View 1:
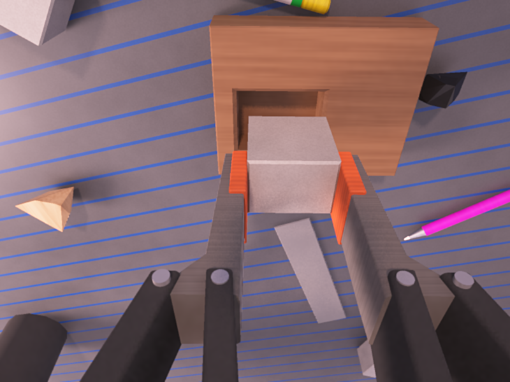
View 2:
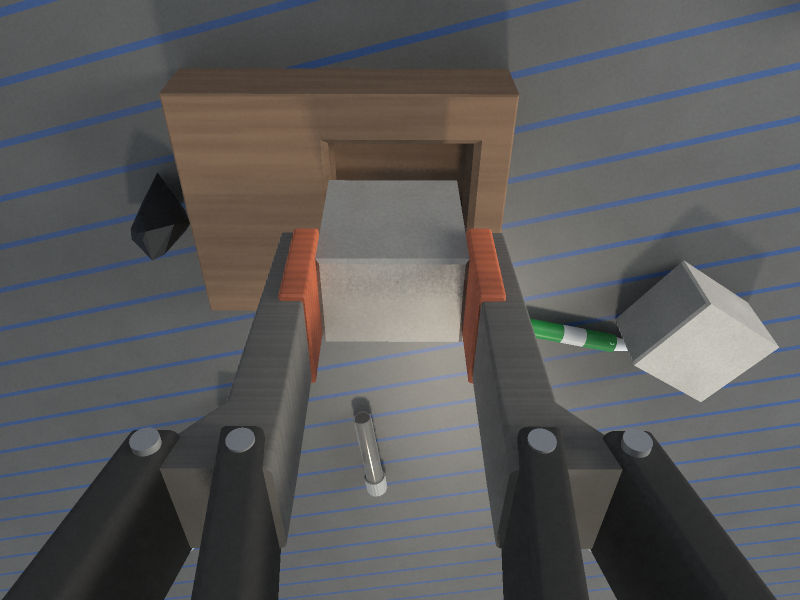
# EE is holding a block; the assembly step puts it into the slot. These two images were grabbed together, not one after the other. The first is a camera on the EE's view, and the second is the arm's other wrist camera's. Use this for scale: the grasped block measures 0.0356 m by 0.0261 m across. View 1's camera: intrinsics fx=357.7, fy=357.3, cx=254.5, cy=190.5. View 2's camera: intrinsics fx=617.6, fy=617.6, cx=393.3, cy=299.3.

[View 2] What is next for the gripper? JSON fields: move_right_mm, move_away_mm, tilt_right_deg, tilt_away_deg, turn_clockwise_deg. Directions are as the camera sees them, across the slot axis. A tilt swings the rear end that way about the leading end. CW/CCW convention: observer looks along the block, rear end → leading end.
{"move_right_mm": 2.4, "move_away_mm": 1.1, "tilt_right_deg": 0, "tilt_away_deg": 0, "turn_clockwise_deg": 0}
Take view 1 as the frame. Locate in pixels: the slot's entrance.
(279, 124)
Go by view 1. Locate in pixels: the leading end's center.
(285, 140)
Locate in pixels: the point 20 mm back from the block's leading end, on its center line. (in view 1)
(288, 162)
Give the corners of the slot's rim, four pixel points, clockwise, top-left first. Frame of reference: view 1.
(236, 92), (325, 93), (317, 152), (237, 151)
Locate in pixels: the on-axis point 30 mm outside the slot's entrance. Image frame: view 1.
(282, 154)
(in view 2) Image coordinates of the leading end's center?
(392, 218)
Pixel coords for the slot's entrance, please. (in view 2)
(400, 197)
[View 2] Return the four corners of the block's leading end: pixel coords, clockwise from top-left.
(332, 181), (453, 181), (448, 253), (337, 252)
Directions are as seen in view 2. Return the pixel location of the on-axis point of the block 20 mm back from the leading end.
(392, 258)
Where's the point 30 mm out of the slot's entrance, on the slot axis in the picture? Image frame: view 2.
(401, 251)
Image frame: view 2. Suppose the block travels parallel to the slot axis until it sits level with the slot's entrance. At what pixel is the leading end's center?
(393, 193)
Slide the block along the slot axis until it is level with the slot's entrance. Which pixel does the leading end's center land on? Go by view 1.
(283, 126)
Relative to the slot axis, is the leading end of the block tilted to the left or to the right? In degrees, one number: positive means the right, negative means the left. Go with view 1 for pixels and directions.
0
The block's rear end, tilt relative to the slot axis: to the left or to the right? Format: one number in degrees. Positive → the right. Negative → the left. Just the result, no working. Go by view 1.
0
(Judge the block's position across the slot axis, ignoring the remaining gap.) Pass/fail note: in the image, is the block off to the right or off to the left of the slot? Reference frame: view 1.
Off to the right
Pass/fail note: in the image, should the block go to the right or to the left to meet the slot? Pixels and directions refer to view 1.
To the left
